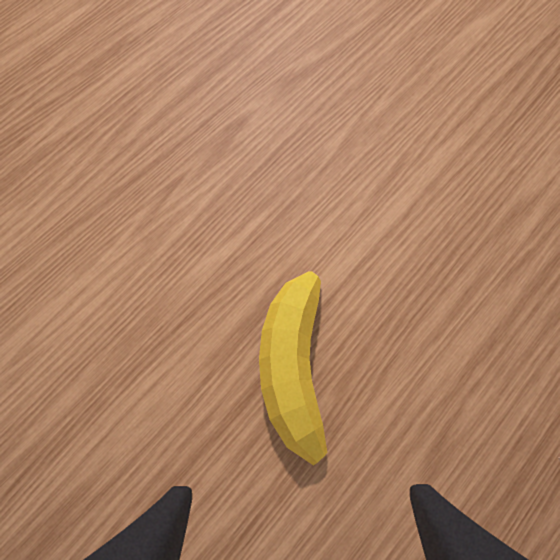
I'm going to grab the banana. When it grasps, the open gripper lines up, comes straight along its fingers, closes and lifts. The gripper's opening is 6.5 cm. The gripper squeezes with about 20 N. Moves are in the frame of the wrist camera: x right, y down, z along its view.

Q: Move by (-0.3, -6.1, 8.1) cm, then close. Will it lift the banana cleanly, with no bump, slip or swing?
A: No.

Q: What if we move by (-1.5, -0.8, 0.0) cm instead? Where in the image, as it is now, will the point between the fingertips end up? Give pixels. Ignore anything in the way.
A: (249, 467)

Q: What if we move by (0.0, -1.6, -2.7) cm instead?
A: (305, 481)

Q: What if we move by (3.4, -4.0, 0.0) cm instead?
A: (412, 358)

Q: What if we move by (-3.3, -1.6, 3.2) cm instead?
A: (207, 407)
